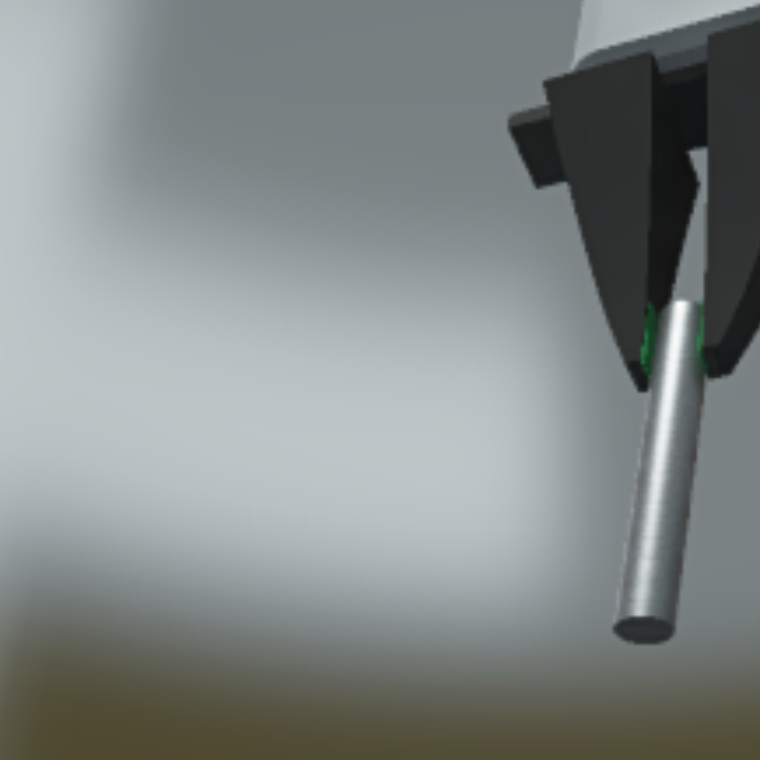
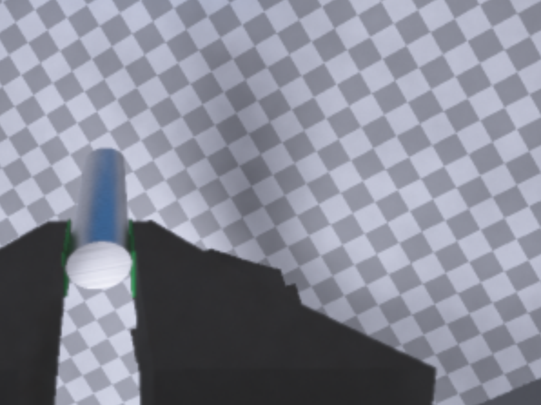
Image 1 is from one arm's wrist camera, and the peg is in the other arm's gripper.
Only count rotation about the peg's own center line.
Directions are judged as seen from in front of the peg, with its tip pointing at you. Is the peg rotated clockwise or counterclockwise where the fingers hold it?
clockwise

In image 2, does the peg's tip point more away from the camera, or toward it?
away

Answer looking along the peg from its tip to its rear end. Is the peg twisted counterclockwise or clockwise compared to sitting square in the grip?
clockwise
